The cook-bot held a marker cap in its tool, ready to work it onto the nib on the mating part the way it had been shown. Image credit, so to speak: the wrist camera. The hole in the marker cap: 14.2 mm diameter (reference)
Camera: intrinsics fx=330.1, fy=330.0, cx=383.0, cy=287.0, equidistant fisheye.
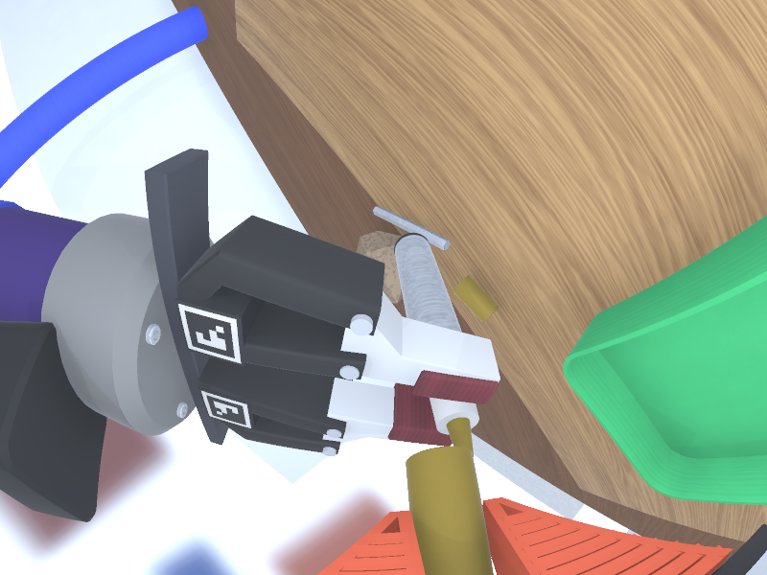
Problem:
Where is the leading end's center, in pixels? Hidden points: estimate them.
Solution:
(439, 458)
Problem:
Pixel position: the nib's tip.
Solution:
(466, 457)
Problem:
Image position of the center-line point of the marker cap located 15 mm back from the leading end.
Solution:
(446, 515)
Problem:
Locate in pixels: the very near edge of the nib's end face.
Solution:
(465, 454)
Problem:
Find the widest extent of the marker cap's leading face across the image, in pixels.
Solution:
67
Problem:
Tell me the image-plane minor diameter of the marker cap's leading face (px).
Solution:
23
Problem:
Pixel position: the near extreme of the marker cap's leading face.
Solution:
(435, 447)
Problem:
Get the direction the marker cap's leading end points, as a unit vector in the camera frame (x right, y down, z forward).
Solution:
[-0.04, -0.63, 0.78]
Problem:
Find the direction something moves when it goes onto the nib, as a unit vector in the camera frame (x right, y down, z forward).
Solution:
[-0.06, -0.57, 0.82]
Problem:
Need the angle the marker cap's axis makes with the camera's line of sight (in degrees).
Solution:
70
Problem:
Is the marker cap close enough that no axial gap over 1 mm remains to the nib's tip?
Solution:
yes
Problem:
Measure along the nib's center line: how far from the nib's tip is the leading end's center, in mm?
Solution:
0.7 mm
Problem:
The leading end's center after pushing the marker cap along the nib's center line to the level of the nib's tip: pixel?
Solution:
(438, 456)
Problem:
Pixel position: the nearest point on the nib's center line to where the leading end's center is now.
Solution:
(466, 460)
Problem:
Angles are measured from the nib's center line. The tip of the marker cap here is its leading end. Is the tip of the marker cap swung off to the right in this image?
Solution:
Yes.
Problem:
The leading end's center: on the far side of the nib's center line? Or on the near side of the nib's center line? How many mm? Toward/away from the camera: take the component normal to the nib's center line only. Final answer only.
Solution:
5.0 mm to the near side
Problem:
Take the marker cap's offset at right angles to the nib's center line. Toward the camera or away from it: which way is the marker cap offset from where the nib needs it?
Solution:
Toward
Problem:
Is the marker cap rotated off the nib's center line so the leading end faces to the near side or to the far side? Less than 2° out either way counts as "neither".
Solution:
near side
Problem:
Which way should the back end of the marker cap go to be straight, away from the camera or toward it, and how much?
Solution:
Toward the camera, 4 degrees.
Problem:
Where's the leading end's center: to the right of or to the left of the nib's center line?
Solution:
left
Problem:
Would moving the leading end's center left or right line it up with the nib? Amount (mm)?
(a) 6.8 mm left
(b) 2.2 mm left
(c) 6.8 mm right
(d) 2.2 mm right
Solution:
c
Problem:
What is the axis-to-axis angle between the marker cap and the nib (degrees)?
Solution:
4
